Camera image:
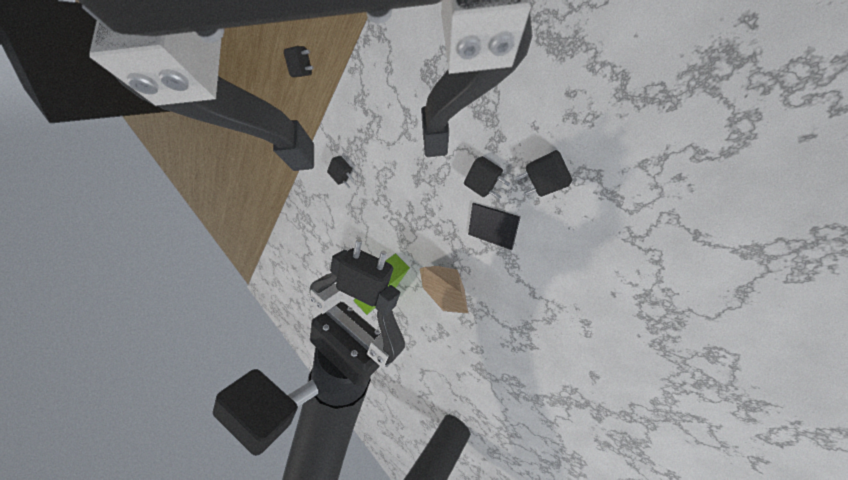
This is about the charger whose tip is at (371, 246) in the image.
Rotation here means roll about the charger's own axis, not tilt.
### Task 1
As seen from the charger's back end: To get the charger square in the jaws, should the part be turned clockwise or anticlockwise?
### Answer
Anticlockwise
